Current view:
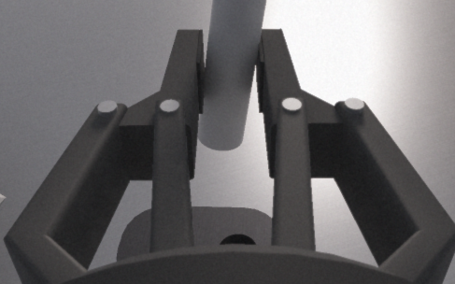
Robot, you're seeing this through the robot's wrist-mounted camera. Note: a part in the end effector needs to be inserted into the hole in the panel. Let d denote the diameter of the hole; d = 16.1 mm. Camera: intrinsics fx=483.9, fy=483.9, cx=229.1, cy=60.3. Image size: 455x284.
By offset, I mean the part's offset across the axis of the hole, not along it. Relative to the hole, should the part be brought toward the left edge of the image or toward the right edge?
It should be brought toward the right edge.

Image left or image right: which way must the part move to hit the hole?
Image right

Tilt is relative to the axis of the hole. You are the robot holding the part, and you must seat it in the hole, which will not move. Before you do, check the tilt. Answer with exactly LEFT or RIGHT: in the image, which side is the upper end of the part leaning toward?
RIGHT

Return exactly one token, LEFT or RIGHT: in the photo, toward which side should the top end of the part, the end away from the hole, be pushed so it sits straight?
LEFT
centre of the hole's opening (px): x=237, y=249
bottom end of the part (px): x=220, y=135
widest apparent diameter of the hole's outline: 40 px
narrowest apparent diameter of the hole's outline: 33 px
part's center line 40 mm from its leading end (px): x=235, y=32
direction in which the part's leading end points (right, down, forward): [-0.12, 0.87, 0.49]
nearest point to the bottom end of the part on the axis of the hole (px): x=230, y=134
